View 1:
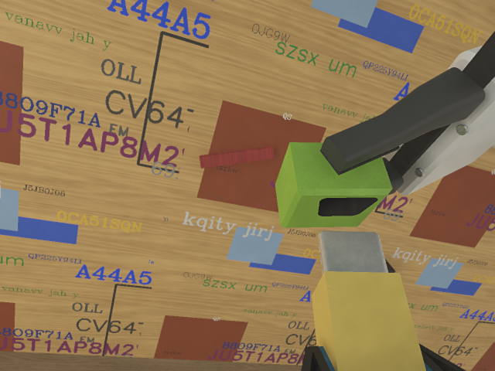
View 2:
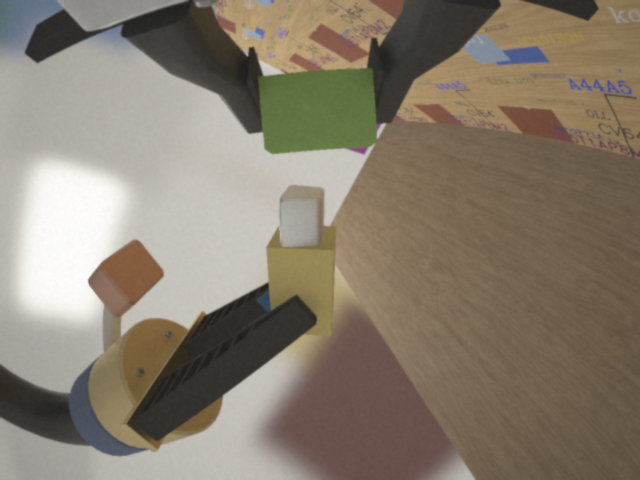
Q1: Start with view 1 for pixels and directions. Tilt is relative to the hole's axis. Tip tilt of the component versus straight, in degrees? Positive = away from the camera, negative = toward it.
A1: +6.6°
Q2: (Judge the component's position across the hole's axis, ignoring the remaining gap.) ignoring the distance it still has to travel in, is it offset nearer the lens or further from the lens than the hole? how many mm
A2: nearer the lens, 4.2 mm
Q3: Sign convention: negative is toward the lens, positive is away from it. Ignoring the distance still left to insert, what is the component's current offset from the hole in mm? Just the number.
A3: -4.2
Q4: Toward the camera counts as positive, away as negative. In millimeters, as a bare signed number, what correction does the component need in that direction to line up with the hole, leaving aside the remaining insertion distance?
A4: -4.2
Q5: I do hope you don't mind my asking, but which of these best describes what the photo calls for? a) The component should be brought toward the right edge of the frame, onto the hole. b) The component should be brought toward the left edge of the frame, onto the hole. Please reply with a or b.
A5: a
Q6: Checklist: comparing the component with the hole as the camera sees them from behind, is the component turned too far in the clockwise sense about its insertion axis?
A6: No
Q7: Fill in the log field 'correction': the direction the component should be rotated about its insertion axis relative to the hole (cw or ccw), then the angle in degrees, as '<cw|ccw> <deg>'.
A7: cw 4.9
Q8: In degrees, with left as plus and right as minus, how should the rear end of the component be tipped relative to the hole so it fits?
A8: -2.6°
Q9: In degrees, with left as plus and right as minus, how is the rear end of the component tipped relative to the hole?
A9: +2.6°
